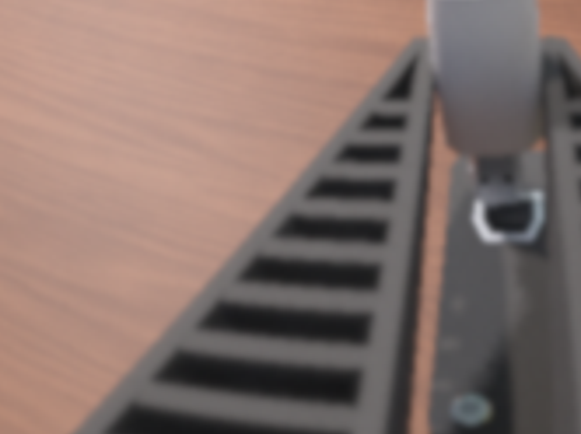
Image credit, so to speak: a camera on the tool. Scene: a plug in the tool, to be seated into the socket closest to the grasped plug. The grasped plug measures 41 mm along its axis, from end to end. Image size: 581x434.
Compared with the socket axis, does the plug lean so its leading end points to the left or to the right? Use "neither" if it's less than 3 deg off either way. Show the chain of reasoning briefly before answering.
Leading end at [498, 188]
30 mm back along its center line: [485, 38]
If it were straight, that would be at [500, 37]
The difference has a component of 15.4 px to the left
At about 7.31 px/mm, that's 15.4 / 7.31 = 2.1 mm
Its tail end leans asin(2.1 / 30) = 4° that way, so its leading end points to the right
Final answer: Right

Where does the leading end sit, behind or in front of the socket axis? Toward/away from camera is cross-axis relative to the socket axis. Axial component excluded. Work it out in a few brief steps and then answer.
Leading end at [498, 188], socket at [508, 215]
Gap along the axis ≈ 2.3 mm
Pushed straight in, it lands at [497, 197]
Its miss has a component of 18.1 px away from the viewer
Scale that way ≈ 4.58 px/mm
Offset = 18.1 / 4.58 = 4.0 mm
Final answer: Behind

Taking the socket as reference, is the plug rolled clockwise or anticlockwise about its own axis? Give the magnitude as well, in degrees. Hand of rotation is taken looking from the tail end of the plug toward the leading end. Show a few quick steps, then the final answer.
Across its leading end, its midline runs from [472, 189] to [523, 186]
Matched to the socket, that would run from [472, 189] to [523, 187]
So it's rolled about 1° anticlockwise
Final answer: Anticlockwise, 1 deg

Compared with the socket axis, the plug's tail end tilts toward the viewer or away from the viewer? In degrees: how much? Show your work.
Leading end at [498, 188]
30 mm back along its center line: [485, 38]
If it were straight, that would be at [500, 37]
The difference has a component of 0.1 px away from the viewer
At about 4.29 px/mm, that's 0.1 / 4.29 = 0.0 mm
Its tail end leans asin(0.0 / 30) = 0° that way
Final answer: 0 deg

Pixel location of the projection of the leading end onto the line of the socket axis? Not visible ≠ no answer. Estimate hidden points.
[508, 206]

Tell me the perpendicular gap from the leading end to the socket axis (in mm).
4.3 mm
